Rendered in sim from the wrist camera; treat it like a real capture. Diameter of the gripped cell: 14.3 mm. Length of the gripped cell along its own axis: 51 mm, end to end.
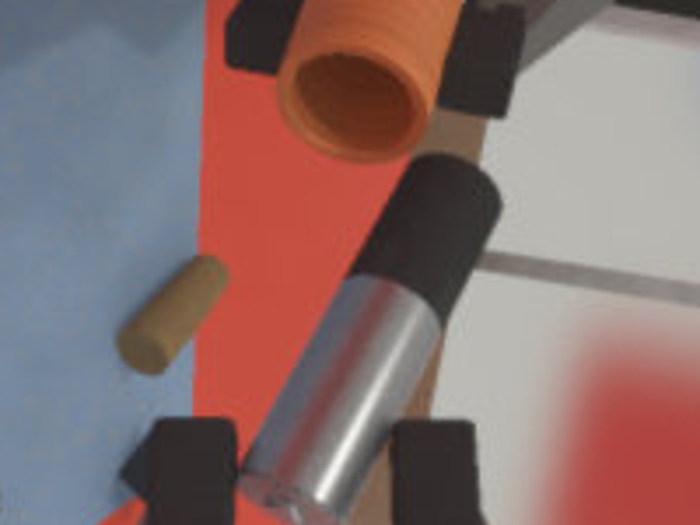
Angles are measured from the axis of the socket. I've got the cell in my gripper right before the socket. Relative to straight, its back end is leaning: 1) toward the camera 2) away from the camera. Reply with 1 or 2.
2
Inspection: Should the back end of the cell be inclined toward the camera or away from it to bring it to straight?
The back end should be inclined 2° toward the camera.
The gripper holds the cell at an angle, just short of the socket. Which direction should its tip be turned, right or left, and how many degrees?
Left, 11 degrees
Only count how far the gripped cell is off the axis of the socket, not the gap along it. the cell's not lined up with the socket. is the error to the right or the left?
to the right
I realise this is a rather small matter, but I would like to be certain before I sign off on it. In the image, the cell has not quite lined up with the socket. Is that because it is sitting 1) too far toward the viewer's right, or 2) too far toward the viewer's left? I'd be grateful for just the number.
1
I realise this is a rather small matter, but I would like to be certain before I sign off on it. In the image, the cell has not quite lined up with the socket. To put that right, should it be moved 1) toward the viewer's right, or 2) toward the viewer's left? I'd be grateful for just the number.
2
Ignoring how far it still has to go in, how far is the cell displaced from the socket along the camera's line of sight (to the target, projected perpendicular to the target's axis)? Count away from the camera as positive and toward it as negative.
+7 mm
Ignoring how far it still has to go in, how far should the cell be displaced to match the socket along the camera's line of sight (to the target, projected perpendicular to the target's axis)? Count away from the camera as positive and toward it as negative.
-7 mm
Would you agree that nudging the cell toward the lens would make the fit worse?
No
